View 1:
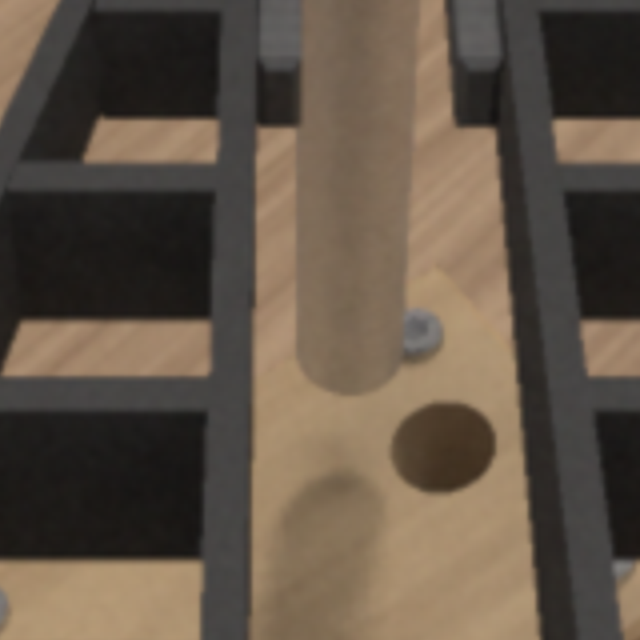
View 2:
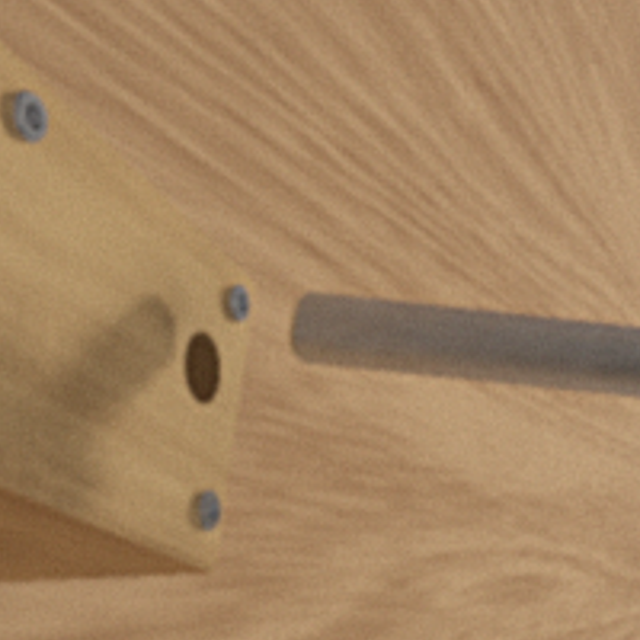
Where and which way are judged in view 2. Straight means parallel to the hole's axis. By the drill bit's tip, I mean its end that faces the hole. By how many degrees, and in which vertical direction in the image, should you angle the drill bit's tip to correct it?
9° down

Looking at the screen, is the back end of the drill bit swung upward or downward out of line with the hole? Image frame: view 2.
downward

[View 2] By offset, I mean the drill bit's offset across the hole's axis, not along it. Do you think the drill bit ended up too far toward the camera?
Yes

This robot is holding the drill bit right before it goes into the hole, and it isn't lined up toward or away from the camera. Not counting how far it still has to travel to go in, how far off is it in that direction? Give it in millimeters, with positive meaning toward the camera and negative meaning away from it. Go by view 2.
+3 mm

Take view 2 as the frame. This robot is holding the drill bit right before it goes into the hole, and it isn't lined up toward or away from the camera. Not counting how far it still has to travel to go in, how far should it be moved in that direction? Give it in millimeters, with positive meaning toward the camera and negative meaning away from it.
-3 mm

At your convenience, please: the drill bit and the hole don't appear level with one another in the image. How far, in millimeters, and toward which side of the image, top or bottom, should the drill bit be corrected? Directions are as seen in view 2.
Toward the bottom, 4 mm

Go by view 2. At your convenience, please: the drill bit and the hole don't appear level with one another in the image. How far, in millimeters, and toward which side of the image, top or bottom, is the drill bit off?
Toward the top, 4 mm

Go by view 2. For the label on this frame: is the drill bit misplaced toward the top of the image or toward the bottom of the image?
Top

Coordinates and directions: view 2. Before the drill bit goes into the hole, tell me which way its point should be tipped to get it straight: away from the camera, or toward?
Away

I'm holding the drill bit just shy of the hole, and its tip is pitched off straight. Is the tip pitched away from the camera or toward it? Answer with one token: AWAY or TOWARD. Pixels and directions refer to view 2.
TOWARD
